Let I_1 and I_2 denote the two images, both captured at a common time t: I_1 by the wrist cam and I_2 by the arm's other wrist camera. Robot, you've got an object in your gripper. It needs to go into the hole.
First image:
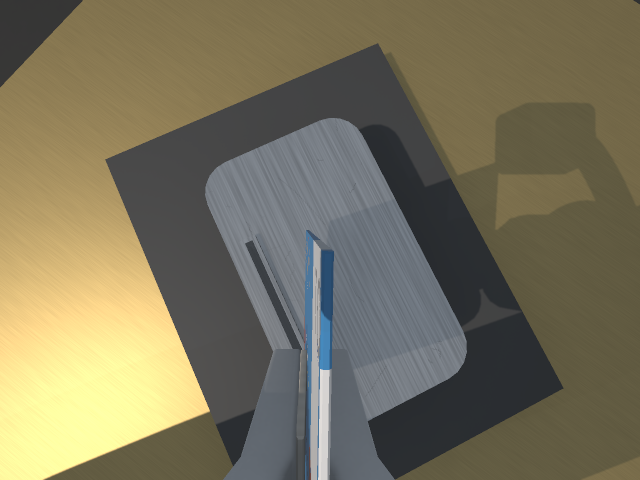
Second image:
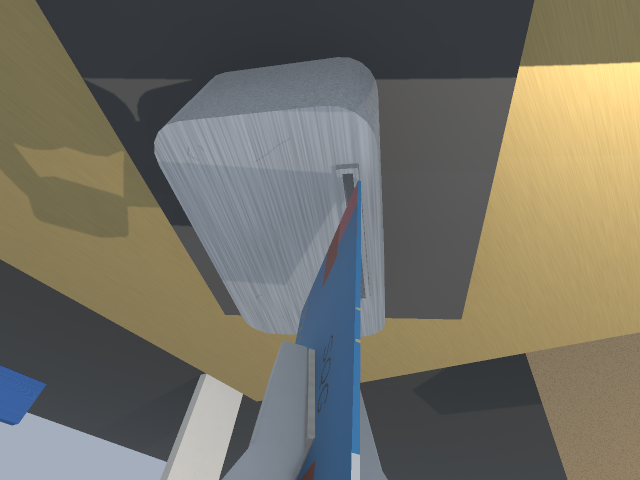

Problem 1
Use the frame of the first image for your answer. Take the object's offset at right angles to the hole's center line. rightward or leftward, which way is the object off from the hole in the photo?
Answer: rightward
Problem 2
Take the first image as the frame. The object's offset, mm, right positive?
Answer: 8.8 mm
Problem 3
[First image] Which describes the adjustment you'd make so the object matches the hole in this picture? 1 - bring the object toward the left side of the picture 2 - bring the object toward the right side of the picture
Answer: 1
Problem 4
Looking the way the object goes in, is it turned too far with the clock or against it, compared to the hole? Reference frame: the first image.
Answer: With it
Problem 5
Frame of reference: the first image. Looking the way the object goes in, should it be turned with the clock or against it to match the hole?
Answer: Against it
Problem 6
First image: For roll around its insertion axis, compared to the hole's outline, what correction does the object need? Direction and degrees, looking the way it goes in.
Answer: Counterclockwise 26.1°
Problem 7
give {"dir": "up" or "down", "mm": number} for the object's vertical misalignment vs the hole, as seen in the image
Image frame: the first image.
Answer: {"dir": "up", "mm": 1.4}
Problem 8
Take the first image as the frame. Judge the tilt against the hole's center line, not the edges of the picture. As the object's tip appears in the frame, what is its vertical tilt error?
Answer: Tip tilted up
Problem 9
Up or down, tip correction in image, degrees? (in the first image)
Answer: Down 10.2°
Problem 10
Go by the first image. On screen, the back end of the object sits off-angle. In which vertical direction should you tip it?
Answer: Up
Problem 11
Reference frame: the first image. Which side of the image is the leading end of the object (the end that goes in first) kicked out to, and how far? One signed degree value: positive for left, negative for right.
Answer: 1.8°
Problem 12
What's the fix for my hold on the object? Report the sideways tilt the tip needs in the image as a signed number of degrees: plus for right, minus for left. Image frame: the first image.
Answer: 1.8°
